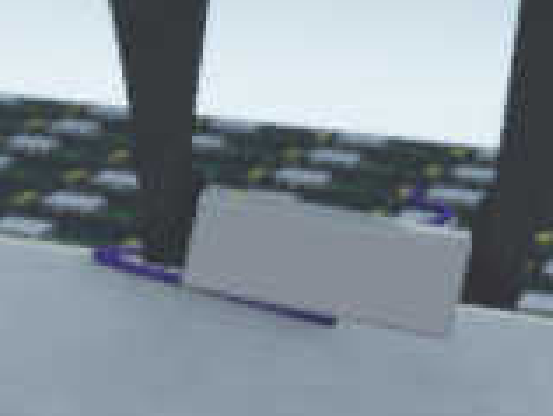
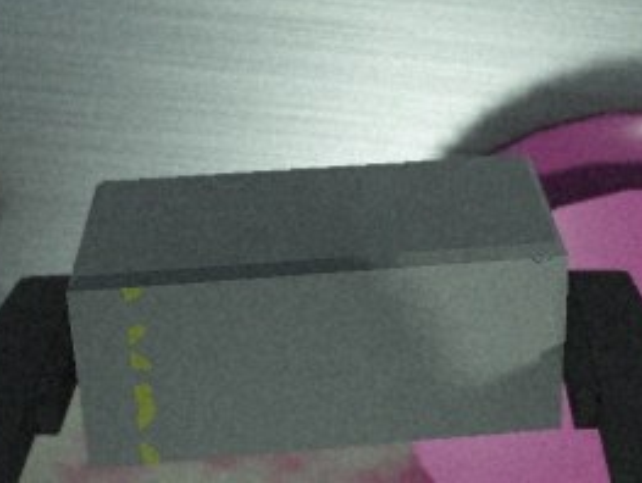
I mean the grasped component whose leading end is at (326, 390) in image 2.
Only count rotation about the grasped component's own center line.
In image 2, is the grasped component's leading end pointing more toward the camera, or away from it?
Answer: Away
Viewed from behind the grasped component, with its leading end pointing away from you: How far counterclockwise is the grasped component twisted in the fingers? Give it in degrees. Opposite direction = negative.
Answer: 5
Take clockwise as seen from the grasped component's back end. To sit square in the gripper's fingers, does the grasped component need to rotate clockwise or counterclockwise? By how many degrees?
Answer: 5° clockwise
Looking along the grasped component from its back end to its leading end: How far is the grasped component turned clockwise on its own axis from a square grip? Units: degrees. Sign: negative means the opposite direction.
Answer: -5
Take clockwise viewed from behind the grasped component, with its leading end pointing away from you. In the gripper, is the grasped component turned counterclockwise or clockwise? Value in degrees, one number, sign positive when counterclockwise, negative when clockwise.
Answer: 5
